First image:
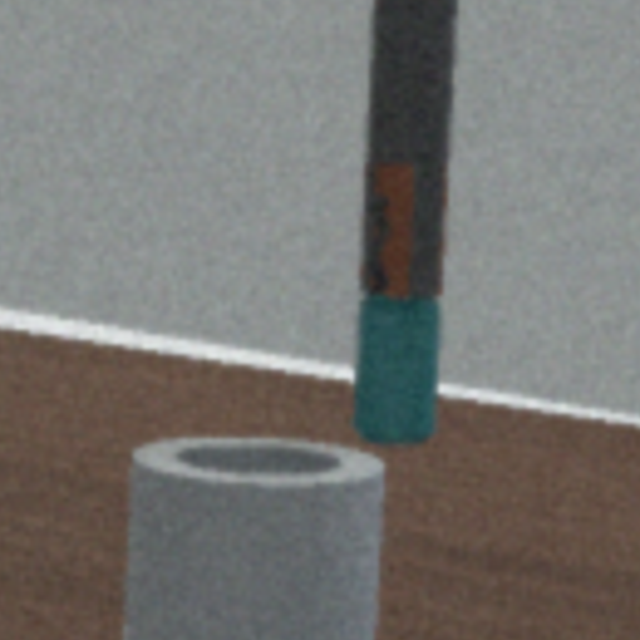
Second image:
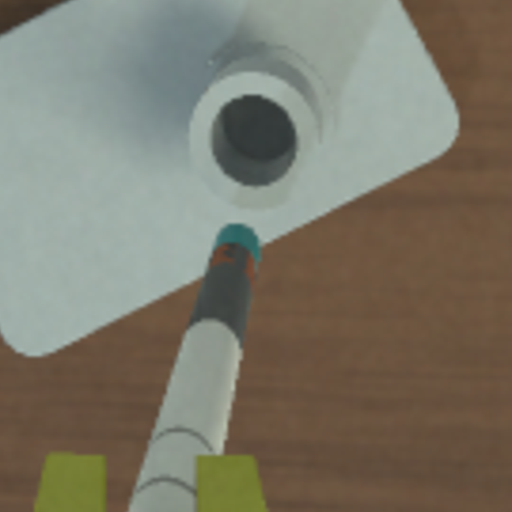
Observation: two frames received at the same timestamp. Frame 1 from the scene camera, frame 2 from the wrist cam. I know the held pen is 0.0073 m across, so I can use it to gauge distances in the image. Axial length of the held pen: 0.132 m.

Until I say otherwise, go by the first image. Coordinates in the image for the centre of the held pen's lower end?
(393, 441)
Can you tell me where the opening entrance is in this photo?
(259, 459)
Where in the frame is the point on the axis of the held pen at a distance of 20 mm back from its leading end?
(404, 215)
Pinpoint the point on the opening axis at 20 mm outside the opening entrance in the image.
(271, 223)
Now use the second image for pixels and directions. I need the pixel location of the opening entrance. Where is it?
(253, 140)
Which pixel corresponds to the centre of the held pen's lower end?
(238, 245)
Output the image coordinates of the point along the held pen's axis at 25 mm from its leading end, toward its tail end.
(226, 290)
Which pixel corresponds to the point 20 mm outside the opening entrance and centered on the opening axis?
(244, 164)
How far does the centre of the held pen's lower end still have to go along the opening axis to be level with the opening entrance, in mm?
0.2 mm
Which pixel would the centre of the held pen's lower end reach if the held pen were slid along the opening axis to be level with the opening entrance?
(238, 245)
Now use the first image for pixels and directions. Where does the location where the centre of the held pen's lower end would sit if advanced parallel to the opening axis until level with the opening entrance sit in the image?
(393, 443)
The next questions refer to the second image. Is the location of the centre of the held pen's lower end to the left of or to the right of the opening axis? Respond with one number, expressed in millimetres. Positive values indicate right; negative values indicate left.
-2.8
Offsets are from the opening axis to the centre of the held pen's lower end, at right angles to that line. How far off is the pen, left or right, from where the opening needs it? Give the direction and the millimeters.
2.8 mm left
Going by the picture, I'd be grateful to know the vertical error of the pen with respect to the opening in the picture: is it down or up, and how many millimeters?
Down, 16.0 mm
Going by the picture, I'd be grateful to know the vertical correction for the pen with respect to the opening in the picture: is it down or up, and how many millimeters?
Up, 16.0 mm
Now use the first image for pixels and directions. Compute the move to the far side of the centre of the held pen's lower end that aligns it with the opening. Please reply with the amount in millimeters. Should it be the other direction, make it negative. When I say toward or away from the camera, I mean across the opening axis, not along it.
-11.5
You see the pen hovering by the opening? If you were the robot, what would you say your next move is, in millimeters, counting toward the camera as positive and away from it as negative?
+11.5 mm
